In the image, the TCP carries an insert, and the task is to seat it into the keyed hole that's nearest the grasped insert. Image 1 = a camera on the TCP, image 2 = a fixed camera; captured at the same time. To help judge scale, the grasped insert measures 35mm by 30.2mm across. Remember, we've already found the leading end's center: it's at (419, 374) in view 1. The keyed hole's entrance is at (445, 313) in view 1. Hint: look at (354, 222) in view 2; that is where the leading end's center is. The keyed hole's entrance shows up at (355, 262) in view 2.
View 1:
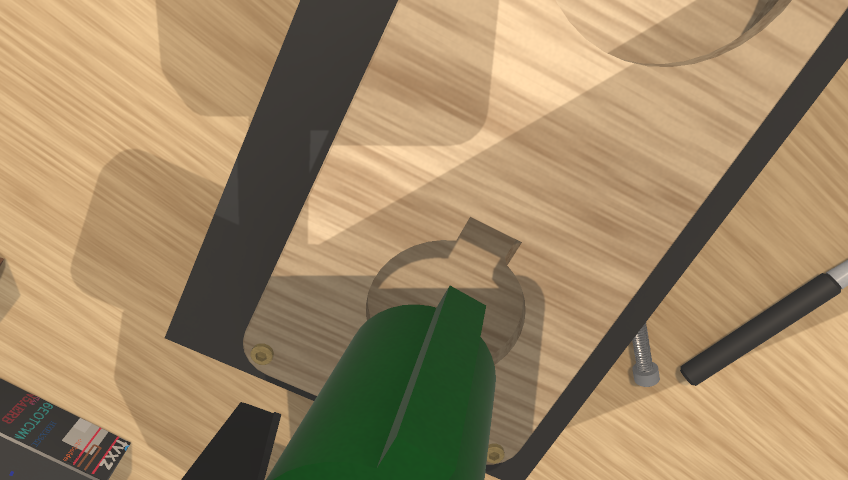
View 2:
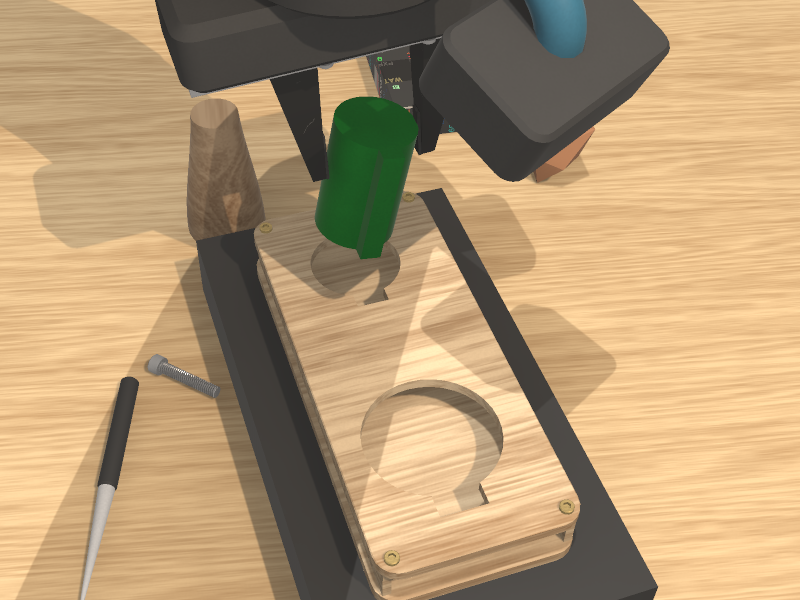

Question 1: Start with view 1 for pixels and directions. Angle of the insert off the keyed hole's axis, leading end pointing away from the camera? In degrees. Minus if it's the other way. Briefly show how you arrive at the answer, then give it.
Leading end at (419, 374)
20 mm back along its center line: (398, 434)
If it were straight, that would be at (416, 444)
The difference has a component of 8.4 px closer to the camera
At about 4.69 px/mm, that's 8.4 / 4.69 = 1.8 mm
Its rear end leans asin(1.8 / 20) = 5° that way, so its leading end points farther from the camera
=> 5
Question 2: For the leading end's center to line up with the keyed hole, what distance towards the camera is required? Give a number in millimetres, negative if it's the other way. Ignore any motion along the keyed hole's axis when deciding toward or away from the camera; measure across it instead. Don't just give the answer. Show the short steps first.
View 1: leading end at (419, 374), keyed hole at (445, 313)
View 2: leading end at (354, 222), keyed hole at (355, 262)
Let g be the gap along the axis, d the offset away from view 1's camera, and s the offset to the right in view 1
s ≈ -5.0 mm
In view 1 it looks 12.0 mm out along the axis: 0.5 g + 0.87 d + 0.03 s = 12.0
In view 2 it looks 15.3 mm out along the axis: 0.7 g + 0.52 d - 0.5 s = 15.3
Solving: g = 13.8 mm, d = 6.0 mm
=> 6.0
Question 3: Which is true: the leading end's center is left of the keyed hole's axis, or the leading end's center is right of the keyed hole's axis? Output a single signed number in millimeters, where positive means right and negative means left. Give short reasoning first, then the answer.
Leading end at (419, 374), keyed hole at (445, 313)
Gap along the axis ≈ 14.0 mm
Pushed straight in, it lands at (421, 336)
Its miss has a component of 23.1 px left
Scale that way ≈ 4.6 px/mm
Offset = 23.1 / 4.6 = 5.0 mm
=> -5.0
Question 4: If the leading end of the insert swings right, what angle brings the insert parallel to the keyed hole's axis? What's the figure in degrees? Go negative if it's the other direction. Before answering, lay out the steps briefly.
Leading end at (419, 374)
20 mm back along its center line: (398, 434)
If it were straight, that would be at (416, 444)
The difference has a component of 17.3 px left
At about 5.92 px/mm, that's 17.3 / 5.92 = 2.9 mm
Its rear end leans asin(2.9 / 20) = 8° that way, so its leading end points right
=> -8
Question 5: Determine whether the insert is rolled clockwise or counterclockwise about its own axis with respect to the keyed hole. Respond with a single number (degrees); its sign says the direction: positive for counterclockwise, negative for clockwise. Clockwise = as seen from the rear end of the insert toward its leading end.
0
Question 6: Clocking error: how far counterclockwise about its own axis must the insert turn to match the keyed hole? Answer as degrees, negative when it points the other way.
0
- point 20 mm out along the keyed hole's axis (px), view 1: (446, 367)
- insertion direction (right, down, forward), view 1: [0.03, -0.39, 0.92]
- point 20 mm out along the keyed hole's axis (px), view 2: (355, 224)
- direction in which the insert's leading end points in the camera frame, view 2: [-0.19, 0.69, 0.70]
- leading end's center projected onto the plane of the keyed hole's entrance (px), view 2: (354, 248)
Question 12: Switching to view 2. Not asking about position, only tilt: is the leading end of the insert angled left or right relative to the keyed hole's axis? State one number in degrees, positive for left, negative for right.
10
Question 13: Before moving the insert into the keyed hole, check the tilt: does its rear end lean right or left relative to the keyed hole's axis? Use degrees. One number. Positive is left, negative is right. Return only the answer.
-10
